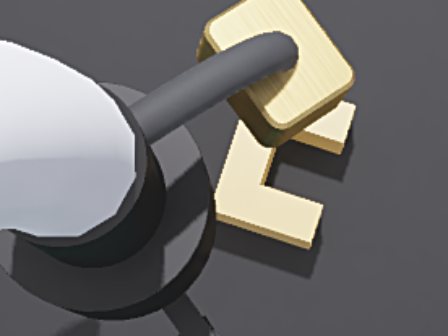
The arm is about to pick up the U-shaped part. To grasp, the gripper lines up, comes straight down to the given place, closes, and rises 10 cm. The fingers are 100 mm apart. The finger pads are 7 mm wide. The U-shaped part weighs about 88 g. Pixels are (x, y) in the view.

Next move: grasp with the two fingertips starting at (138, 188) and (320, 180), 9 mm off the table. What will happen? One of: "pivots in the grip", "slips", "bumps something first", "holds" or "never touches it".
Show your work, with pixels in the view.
Way in: clear.
The fingers overlap it by 23 mm from their tips.
Width at the pads: 26 mm
Once gripped, the pads press on it about 20° from head-on.
Weight: about 88 g
Center of mass: (275, 160), 21 mm horizontally from the middle of where it's gripped
The pads can hold that.
Answer: holds
